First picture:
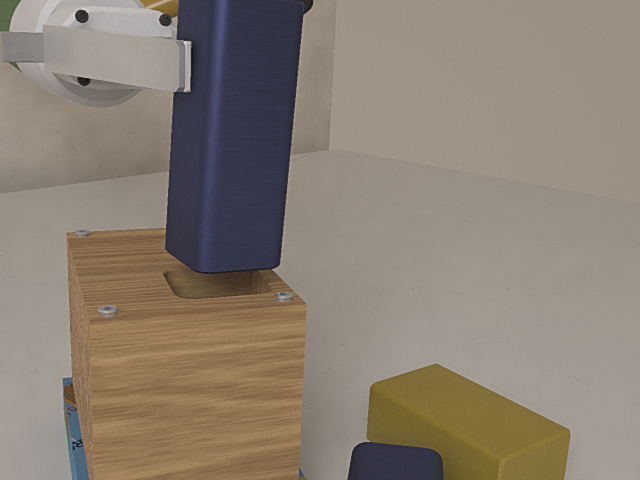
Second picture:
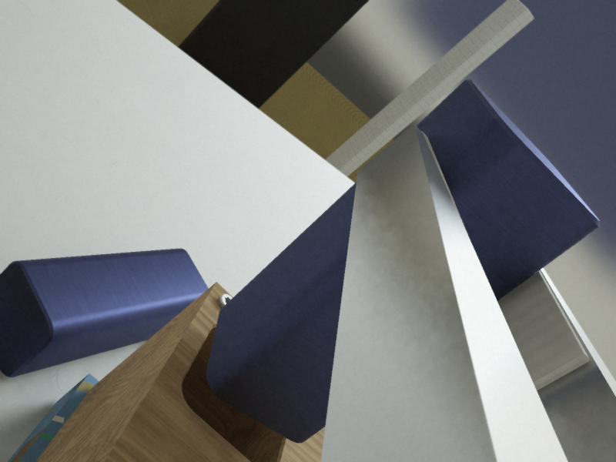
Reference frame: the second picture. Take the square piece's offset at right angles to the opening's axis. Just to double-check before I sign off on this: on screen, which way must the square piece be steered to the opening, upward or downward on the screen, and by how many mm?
Downward, 1.5 mm

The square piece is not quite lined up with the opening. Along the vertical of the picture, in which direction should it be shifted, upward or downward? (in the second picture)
Downward

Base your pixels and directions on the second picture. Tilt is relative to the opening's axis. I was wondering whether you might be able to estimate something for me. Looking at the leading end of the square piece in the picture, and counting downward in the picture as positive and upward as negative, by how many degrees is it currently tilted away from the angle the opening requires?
+3°

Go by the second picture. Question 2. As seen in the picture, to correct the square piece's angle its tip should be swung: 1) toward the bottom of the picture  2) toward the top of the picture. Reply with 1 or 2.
2

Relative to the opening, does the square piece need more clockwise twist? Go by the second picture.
Yes.

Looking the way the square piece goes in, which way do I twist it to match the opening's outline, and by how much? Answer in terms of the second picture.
Clockwise, 11°
